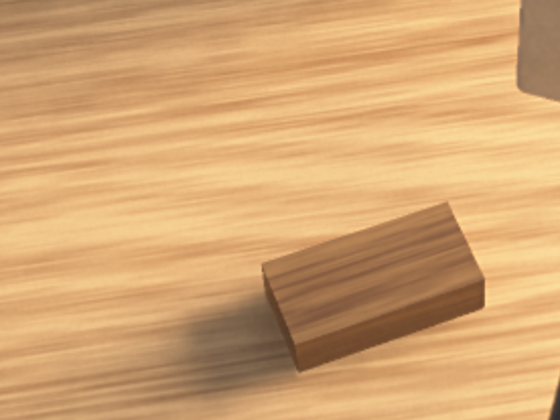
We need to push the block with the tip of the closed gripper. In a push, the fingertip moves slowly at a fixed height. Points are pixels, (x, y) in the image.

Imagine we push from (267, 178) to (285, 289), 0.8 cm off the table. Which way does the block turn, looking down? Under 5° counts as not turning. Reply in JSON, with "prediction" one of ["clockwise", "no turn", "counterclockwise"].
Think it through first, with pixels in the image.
In the image, it goes mostly down.
The center of mass is at (373, 286). Projected to the push's height, it's at (373, 281).
The push's line passes left of the center of mass.
Pushing down, left of the center of mass, turns it counterclockwise.
Answer: {"prediction": "counterclockwise"}
